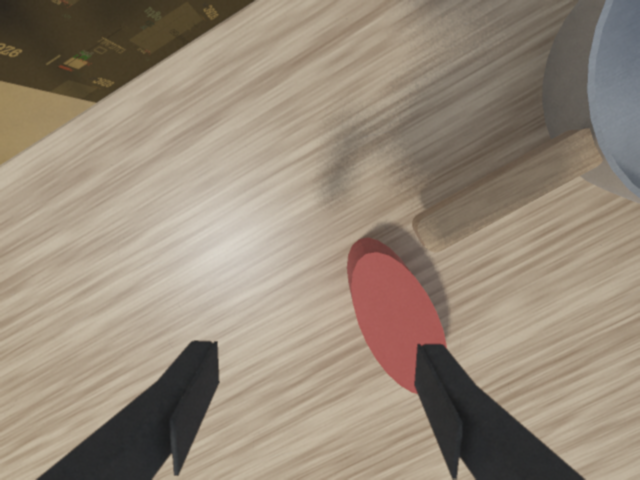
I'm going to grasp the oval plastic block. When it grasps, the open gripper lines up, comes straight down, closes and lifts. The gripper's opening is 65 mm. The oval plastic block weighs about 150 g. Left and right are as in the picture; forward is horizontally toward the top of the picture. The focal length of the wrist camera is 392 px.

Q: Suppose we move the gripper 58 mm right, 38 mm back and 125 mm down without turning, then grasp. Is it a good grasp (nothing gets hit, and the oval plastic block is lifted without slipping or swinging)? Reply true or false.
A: false

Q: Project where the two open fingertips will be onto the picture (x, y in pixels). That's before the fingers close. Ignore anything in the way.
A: (357, 316) and (455, 317)

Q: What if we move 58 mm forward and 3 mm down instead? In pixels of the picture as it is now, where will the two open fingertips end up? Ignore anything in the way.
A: (211, 184) and (422, 188)

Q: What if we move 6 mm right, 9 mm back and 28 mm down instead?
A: (251, 346) and (411, 348)

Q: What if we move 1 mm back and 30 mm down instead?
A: (237, 325) and (397, 327)

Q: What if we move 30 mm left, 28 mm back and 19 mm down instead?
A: (159, 402) and (324, 404)
